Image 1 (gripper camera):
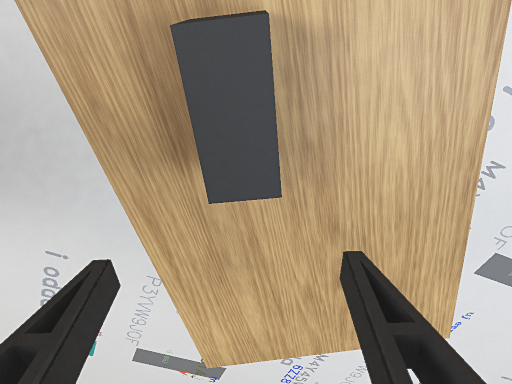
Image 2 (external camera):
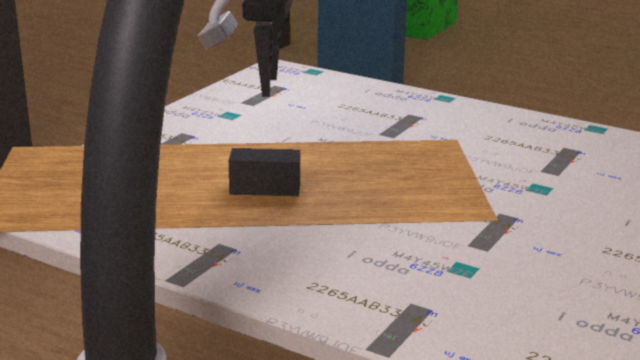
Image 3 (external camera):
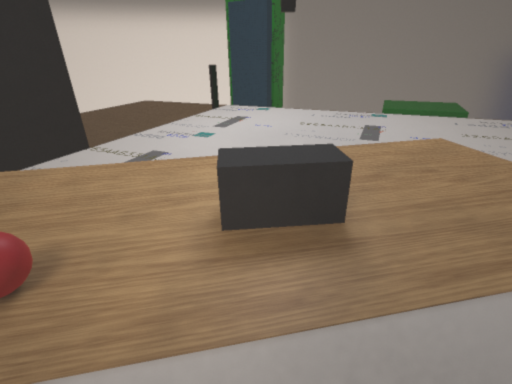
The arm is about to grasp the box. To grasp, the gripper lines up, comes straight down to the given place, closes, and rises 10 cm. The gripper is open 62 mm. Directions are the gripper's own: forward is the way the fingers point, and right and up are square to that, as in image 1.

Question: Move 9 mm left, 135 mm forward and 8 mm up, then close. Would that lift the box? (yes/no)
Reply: yes

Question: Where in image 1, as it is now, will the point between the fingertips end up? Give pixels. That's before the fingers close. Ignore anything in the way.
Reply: (228, 102)

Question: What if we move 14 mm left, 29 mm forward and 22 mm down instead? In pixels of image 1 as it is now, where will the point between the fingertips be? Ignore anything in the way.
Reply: (201, 256)

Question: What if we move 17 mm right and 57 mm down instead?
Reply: (287, 379)

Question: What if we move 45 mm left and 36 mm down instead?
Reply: (104, 350)

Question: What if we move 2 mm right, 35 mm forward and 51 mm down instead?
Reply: (248, 293)

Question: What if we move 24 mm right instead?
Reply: (314, 266)

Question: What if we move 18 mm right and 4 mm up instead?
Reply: (293, 256)

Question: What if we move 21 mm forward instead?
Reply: (232, 222)
